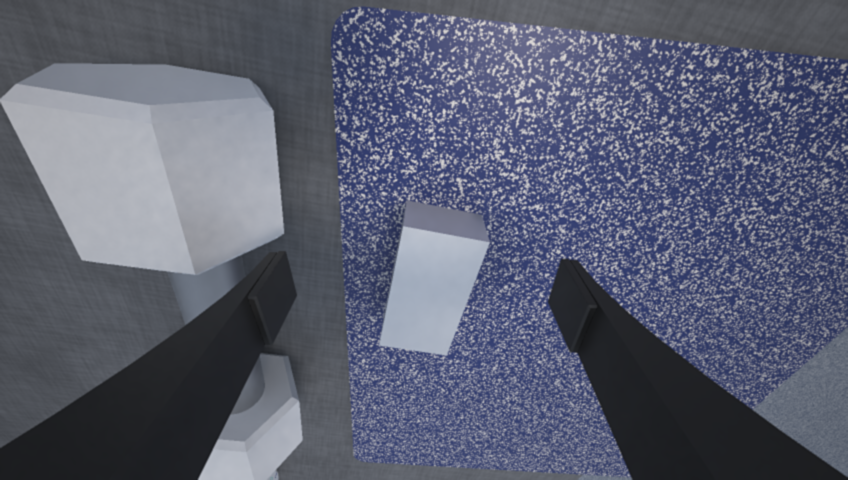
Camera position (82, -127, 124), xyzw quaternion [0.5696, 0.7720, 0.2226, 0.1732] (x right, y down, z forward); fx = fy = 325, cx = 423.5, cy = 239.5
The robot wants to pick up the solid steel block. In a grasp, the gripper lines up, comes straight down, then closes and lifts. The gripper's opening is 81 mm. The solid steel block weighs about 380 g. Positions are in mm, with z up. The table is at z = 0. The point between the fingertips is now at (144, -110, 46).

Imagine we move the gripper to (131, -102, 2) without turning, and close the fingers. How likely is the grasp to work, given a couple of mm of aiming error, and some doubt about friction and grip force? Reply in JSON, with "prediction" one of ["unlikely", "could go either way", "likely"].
{"prediction": "unlikely"}
